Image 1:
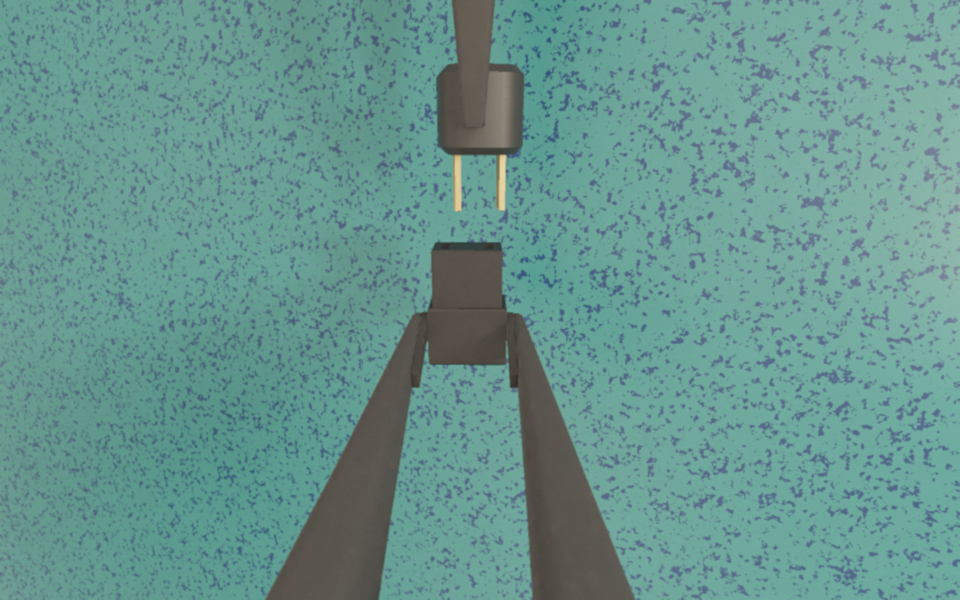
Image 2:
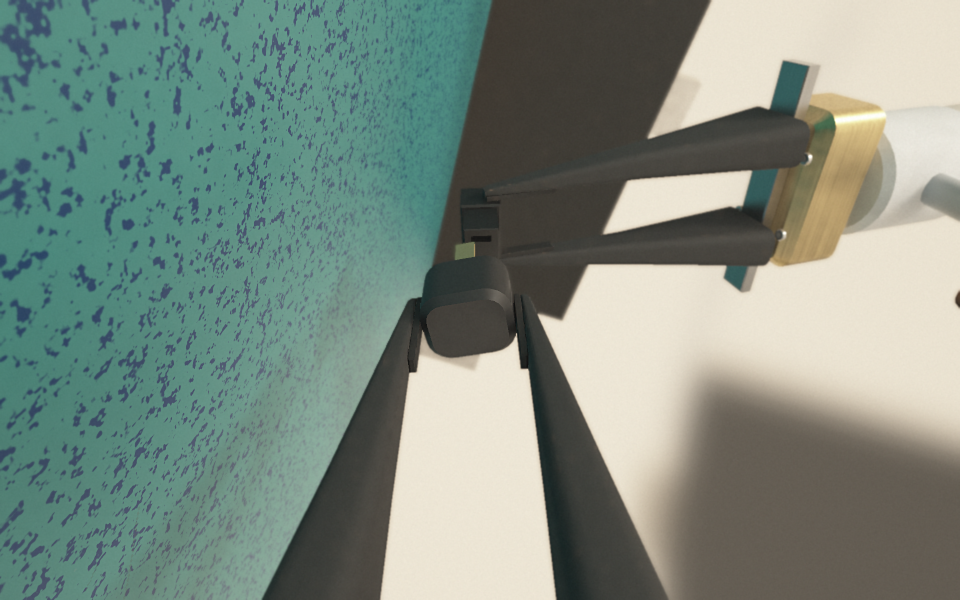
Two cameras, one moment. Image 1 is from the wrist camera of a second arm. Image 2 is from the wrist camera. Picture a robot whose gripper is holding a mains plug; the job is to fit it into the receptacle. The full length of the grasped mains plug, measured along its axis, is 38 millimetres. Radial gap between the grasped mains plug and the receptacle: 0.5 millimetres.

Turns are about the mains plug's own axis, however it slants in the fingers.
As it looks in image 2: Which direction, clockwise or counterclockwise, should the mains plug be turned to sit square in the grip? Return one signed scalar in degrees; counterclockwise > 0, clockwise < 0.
-9
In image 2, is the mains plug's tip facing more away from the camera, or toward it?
away
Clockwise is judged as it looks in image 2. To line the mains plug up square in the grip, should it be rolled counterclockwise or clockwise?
clockwise
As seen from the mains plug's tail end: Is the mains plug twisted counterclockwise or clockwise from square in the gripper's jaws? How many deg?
9° counterclockwise
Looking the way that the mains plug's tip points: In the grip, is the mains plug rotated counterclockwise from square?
yes
